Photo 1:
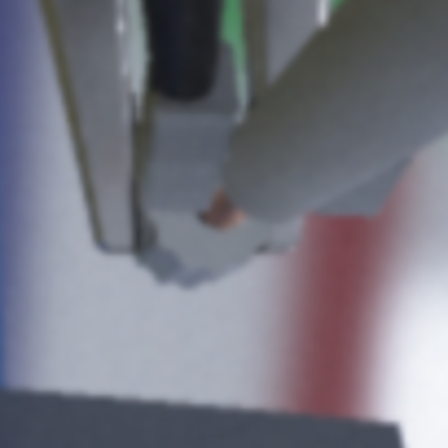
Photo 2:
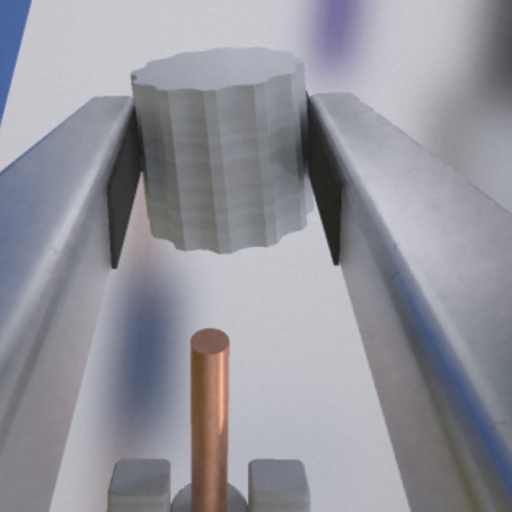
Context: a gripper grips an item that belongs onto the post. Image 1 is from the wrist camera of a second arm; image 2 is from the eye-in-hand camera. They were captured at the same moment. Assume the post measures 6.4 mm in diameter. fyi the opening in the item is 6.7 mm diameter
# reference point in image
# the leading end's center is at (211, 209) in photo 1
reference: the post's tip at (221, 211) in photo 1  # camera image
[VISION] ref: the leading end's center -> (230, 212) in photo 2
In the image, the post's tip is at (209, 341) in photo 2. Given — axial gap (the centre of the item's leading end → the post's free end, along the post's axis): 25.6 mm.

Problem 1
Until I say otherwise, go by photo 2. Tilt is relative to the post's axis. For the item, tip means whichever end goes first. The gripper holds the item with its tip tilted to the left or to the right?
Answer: The tip is tilted to the right.
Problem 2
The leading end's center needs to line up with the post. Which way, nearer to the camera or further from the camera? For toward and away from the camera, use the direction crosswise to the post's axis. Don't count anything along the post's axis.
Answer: Further
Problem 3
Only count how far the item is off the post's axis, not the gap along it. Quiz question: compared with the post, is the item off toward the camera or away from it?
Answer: Toward it
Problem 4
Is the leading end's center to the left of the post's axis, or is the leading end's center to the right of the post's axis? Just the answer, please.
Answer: Right
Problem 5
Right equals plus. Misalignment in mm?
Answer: 3.0 mm
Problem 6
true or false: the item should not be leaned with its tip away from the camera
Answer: false
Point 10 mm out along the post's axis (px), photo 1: (210, 220)
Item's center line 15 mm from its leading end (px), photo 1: (191, 225)
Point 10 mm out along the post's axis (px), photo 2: (210, 287)
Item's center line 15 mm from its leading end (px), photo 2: (221, 114)
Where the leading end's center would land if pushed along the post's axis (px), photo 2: (228, 360)
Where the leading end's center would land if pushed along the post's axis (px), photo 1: (238, 185)
